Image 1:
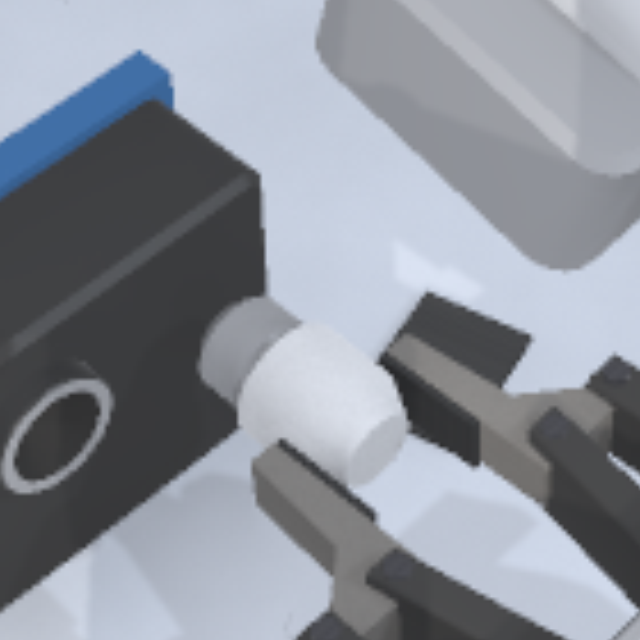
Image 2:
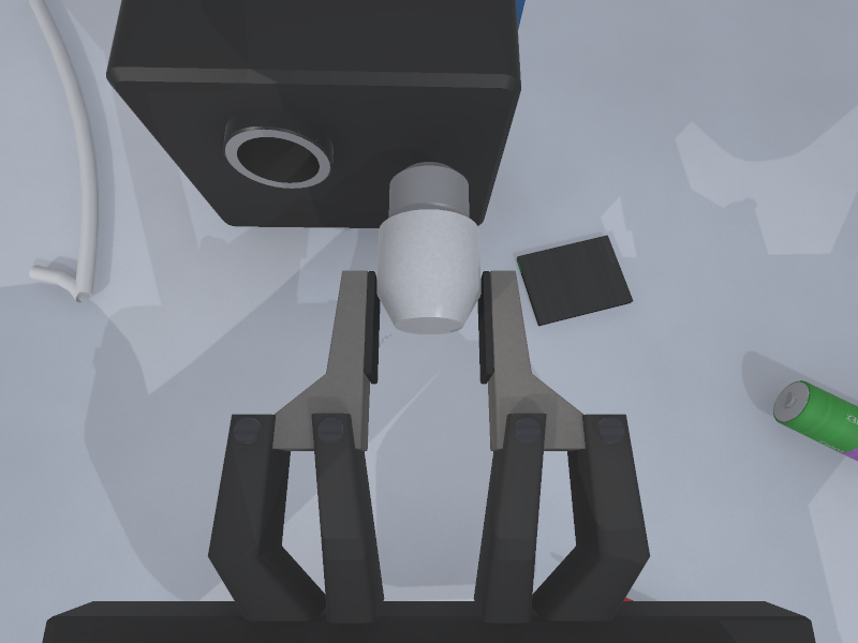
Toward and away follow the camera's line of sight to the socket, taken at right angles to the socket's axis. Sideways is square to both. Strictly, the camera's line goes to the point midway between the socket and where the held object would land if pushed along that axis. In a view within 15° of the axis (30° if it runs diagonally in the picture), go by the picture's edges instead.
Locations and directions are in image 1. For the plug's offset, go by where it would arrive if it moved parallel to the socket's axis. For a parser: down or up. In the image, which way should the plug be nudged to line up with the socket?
down
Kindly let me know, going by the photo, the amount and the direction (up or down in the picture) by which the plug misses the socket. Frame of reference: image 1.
Up, 32 mm
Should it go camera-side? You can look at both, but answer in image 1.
Yes.
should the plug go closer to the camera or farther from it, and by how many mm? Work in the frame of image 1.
closer to the camera, 14 mm
